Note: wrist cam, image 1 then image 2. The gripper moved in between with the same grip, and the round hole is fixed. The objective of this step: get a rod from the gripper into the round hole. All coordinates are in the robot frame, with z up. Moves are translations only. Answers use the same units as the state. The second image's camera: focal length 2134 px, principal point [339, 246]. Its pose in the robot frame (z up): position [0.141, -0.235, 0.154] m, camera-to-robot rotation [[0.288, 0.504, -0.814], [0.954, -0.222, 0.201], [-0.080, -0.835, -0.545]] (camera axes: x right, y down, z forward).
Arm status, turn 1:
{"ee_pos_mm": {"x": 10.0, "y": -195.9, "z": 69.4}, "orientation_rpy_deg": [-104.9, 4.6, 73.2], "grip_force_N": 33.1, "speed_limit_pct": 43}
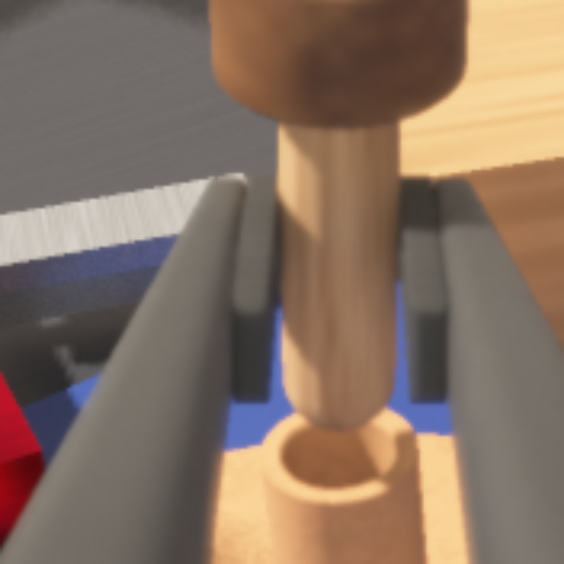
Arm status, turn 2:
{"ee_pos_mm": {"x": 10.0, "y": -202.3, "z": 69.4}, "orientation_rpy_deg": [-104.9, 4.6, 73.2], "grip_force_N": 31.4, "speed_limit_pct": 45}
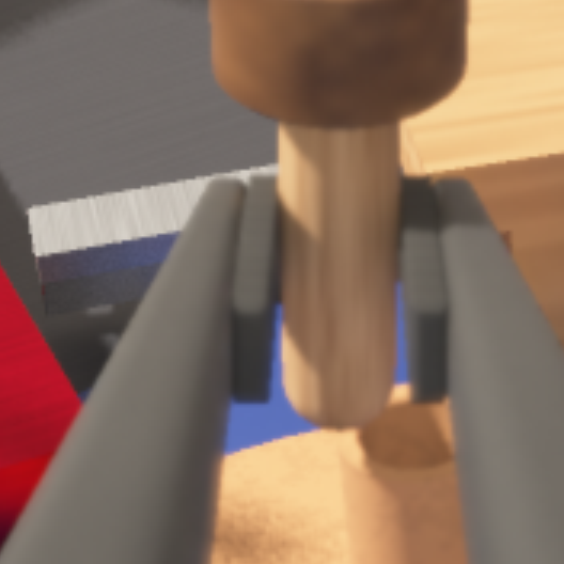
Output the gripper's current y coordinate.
-202.3
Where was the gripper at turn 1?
{"x": 10.0, "y": -195.9, "z": 69.4}
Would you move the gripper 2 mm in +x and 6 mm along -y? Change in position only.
{"x": 2.0, "y": -6.0, "z": 0.0}
